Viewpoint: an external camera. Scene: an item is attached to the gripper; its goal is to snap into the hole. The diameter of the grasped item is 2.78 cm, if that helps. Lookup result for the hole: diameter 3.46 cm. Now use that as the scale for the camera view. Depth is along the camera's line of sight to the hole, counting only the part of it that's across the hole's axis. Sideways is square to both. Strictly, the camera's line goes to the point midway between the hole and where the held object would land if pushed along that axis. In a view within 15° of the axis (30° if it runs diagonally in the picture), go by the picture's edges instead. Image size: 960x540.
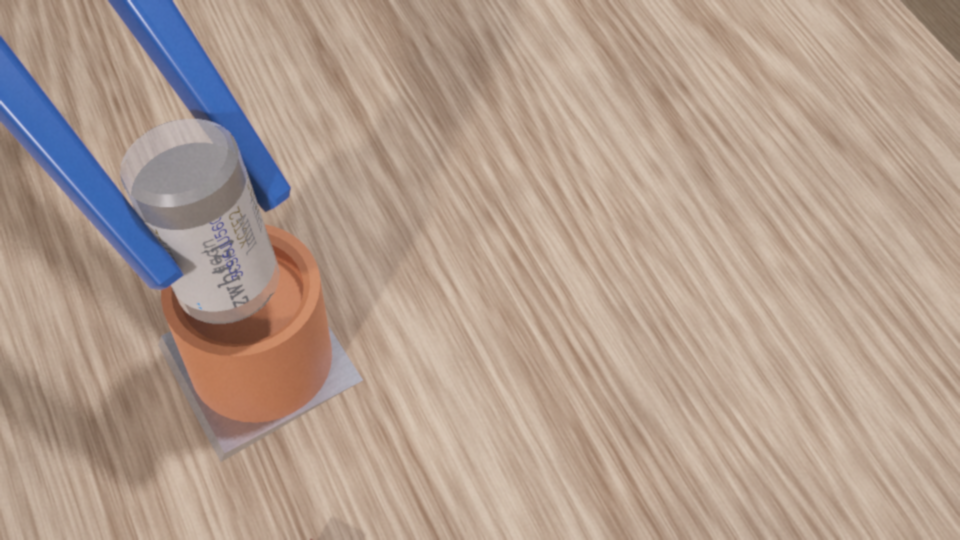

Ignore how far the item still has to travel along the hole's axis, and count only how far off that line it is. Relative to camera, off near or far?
Near
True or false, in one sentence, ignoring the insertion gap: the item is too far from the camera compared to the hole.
False, it is not too far from the camera.
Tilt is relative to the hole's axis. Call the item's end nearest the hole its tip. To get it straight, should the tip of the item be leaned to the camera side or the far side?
Lean it 5° to the far side.
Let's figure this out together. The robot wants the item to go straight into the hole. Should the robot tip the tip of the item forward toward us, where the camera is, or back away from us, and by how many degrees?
Back away from us, 5 degrees.
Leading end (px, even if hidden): [229, 285]
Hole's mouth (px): [241, 286]
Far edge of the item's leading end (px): [220, 252]
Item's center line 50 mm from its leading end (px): [178, 159]
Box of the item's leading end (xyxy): [186, 250, 273, 321]
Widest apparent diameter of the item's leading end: 90 px
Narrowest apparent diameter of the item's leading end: 68 px
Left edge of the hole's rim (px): [180, 304]
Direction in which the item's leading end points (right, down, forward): [0.06, 0.60, 0.80]
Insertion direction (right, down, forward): [-0.03, 0.54, 0.84]
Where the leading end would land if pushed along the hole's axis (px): [236, 307]
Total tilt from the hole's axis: 6 deg
